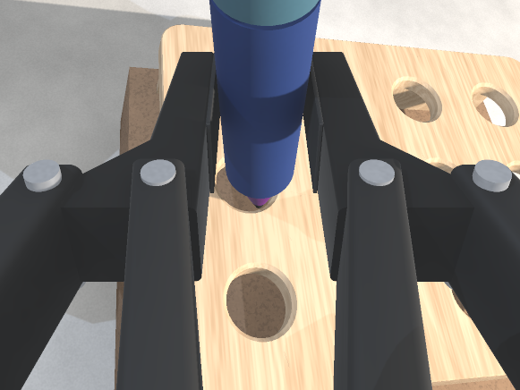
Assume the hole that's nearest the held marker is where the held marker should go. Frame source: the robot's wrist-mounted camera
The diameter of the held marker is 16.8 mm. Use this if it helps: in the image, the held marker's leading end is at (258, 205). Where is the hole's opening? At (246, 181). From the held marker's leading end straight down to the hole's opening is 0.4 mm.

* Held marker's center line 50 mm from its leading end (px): (261, 120)
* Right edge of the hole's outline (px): (275, 184)
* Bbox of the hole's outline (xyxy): [217, 154, 275, 209]
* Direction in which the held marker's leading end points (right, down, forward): [0.00, 0.53, 0.85]
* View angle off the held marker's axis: 21°
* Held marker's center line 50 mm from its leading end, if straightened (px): (324, 112)
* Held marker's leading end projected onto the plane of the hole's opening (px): (258, 206)
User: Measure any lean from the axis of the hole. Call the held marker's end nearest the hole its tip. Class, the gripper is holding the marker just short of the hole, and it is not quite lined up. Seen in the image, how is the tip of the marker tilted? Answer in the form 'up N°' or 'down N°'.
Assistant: up 4°
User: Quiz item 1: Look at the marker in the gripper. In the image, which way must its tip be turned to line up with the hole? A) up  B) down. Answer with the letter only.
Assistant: B
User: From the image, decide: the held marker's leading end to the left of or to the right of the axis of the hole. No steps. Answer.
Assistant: Right
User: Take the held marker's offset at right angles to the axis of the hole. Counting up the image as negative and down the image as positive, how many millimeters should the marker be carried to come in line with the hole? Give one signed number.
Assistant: -7.5 mm
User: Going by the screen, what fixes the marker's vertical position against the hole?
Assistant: Bring it higher
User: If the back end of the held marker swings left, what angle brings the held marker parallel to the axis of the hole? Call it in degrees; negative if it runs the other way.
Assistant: -16
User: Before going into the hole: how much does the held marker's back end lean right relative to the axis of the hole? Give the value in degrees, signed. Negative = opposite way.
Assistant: -16
